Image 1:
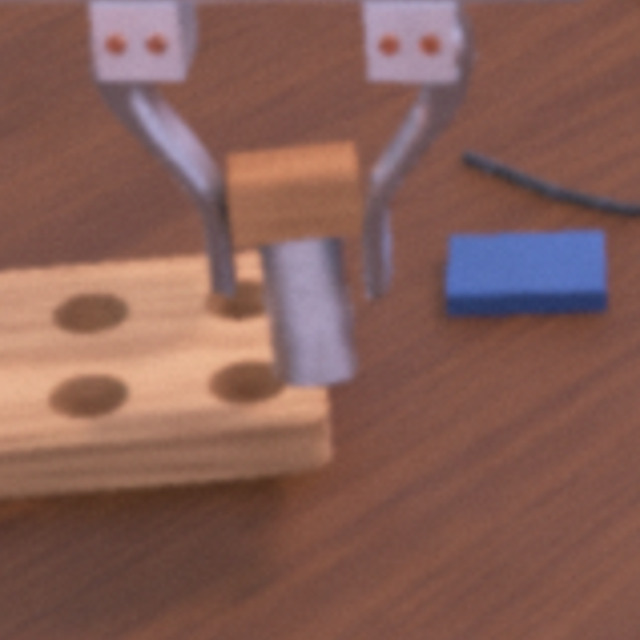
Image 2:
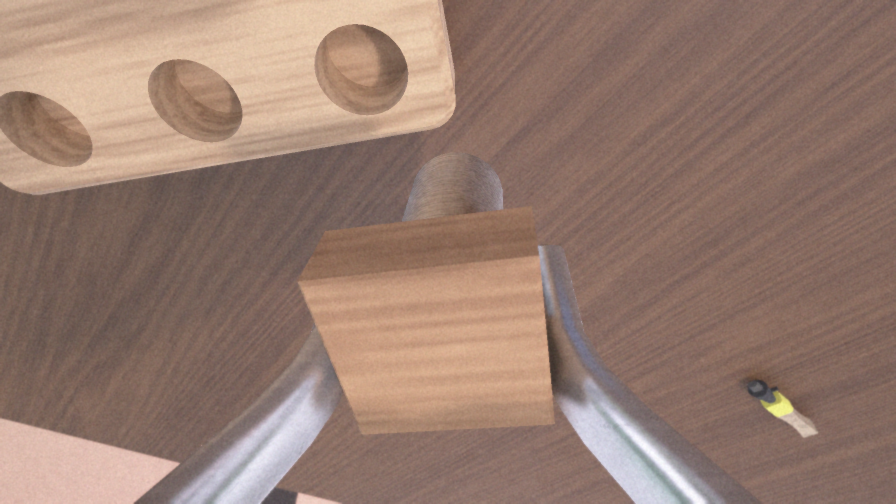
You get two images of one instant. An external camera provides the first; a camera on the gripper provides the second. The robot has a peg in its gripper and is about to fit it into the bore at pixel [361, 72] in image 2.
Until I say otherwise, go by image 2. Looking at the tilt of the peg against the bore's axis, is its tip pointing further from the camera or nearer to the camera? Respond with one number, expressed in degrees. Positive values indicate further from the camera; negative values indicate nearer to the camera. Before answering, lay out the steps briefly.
If it were straight, the peg would be seen about 37° from end-on
It's seen about 26° from end-on
Its rear end leans 37 - 26 = 11° nearer to the camera, so its tip points further from the camera
Answer: +11
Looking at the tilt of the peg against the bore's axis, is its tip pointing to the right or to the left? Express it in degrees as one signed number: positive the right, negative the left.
+6
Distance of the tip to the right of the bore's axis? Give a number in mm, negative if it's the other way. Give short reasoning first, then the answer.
Tip at (457, 192), bore at (361, 72)
Gap along the axis ≈ 14.1 mm
Pushed straight in, it lands at (456, 154)
Its miss has a component of 102.7 px to the right
Scale that way ≈ 4.82 px/mm
Offset = 102.7 / 4.82 = 21.3 mm
Answer: +21.3
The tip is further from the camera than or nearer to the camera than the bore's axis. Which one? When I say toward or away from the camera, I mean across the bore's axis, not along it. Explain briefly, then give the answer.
Image 2: tip at (457, 192), bore at (361, 72)
Image 1: tip at (316, 375), bore at (248, 382)
Let g be the gap along the axis, d the offset away from image 2's camera, and s the offset to the right in image 2
s ≈ 21.3 mm
In image 2 it looks 15.1 mm out along the axis: 0.43 g + 0.88 d - 0.22 s = 15.1
In image 1 it looks 0.1 mm out along the axis: 0.84 g - 0.5 d - 0.19 s = 0.1
Solving: g = 14.2 mm, d = 15.5 mm
Answer: further
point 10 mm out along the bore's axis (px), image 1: (244, 344)
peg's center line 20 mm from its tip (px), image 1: (306, 286)
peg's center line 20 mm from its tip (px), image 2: (450, 245)
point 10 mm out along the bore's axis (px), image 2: (354, 96)
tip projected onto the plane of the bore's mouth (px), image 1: (321, 430)
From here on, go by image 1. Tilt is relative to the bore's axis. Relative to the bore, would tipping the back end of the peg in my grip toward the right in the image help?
Yes
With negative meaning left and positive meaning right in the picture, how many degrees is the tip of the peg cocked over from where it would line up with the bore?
2°
